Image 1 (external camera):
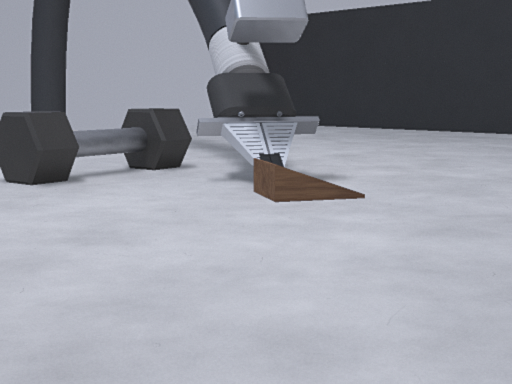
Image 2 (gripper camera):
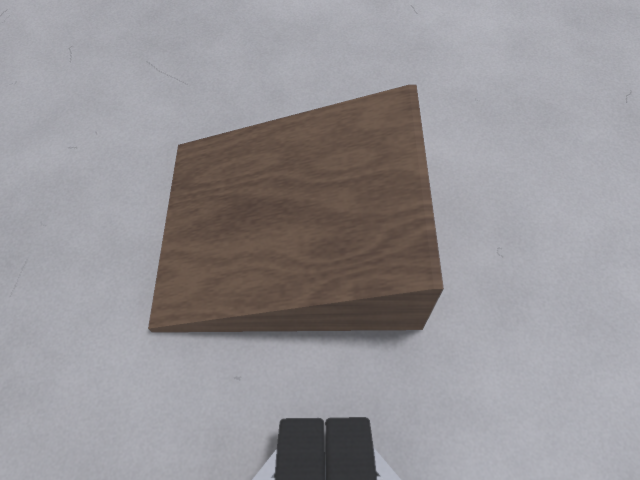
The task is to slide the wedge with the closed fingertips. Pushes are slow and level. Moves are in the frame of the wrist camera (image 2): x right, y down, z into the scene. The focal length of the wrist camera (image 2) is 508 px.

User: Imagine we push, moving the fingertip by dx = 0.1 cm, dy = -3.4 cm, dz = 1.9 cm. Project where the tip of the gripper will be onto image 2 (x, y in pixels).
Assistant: (327, 266)

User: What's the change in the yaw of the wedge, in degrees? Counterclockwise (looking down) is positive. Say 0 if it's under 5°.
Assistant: 0

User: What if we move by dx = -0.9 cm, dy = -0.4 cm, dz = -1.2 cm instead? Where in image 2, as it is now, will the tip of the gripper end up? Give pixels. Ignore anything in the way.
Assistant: (280, 433)

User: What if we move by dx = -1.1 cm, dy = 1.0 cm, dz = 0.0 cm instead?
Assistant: (274, 477)
